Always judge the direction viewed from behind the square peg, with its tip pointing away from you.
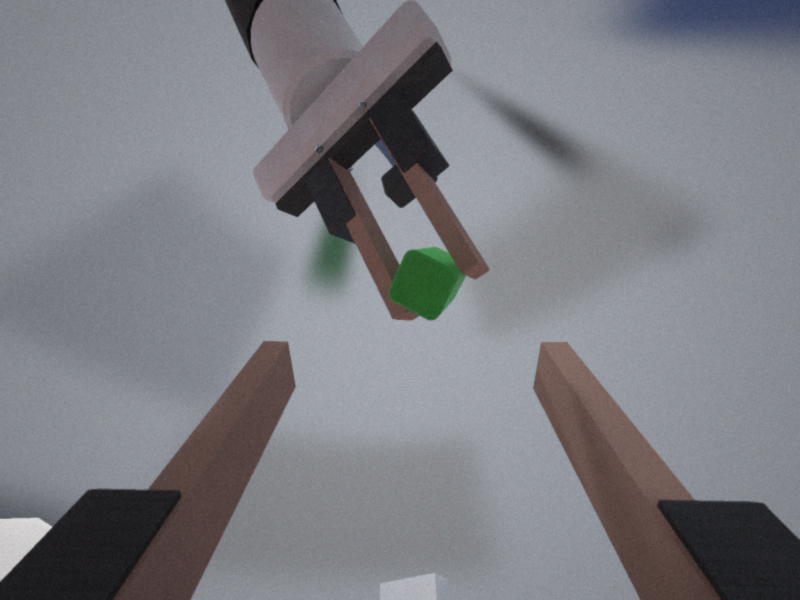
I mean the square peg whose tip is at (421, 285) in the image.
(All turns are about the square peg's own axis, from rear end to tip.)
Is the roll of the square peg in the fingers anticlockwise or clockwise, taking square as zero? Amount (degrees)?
Clockwise, 29°
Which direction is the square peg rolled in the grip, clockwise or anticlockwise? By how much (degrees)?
Clockwise, 29°
